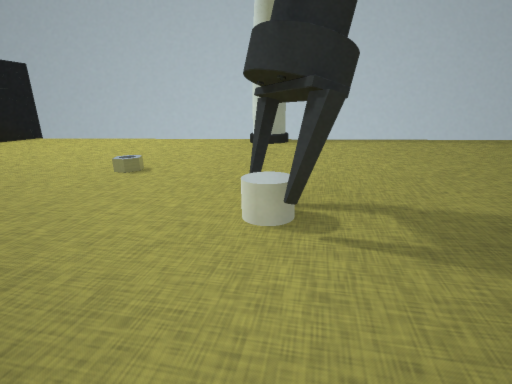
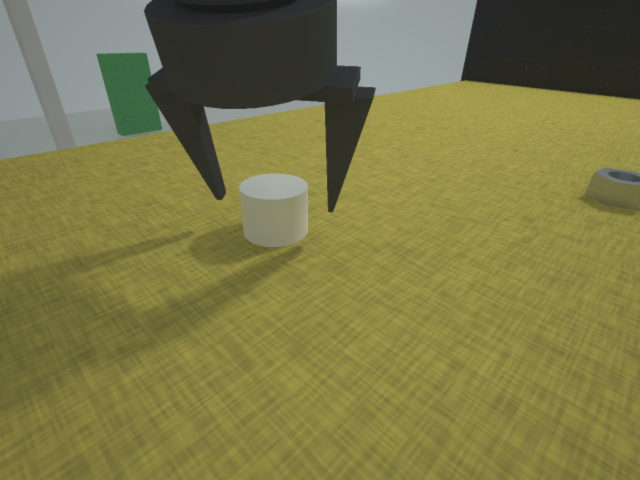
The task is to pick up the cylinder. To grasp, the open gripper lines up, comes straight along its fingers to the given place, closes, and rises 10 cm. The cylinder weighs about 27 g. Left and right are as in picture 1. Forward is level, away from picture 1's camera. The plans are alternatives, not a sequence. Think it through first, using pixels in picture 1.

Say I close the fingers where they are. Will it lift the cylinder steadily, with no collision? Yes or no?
Open fingertips: (254, 180) and (288, 203)
Their height above the table: 18 mm
Way in: clear.
The fingers overlap it by 11 mm from their tips.
Width at the pads: 36 mm
Once gripped, the pads press on it head-on.
Weight: about 27 g
Center of mass: (268, 196)
The pads can hold that.
Answer: Yes

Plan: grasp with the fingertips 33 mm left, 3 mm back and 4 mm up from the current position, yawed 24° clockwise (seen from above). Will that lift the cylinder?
Open fingertips: (211, 200) and (228, 176)
Their height above the table: 23 mm
Way in: clear.
Between the pads: nothing. They close 8 mm to the side of it.
Answer: No.

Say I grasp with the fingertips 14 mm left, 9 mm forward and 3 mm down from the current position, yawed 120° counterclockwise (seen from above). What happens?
Open fingertips: (217, 202) and (273, 183)
Their height above the table: 15 mm
Way in: clear.
The fingers overlap it by 13 mm from their tips.
They only catch its edge, so the first finger pushes it aside.
Answer: A finger catches its edge, and pushes it aside.
